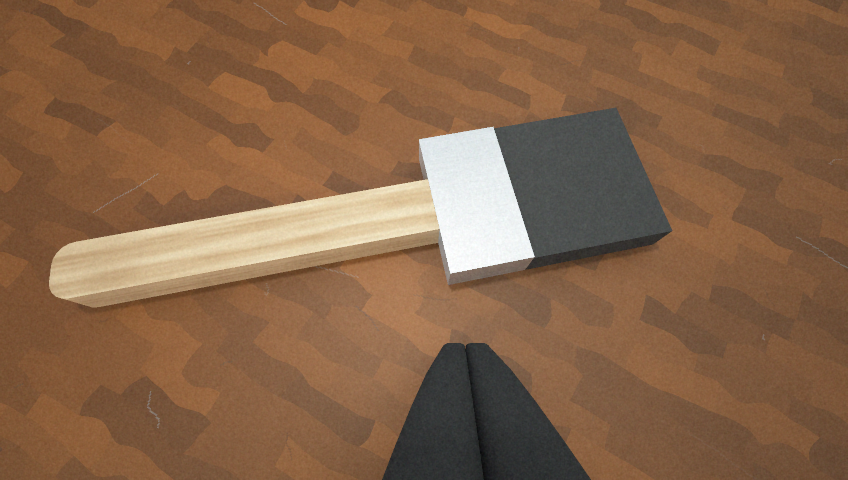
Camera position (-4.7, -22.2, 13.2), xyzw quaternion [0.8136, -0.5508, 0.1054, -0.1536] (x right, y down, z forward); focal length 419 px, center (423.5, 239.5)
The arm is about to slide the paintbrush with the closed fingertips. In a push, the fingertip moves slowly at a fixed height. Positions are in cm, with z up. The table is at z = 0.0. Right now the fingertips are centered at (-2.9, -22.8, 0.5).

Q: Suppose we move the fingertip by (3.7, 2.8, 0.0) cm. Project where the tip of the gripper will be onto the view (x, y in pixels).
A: (423, 213)

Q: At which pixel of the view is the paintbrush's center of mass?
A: (425, 212)

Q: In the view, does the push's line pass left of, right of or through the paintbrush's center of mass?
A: Through it

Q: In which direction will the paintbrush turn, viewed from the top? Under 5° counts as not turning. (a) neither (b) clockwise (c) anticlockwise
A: a
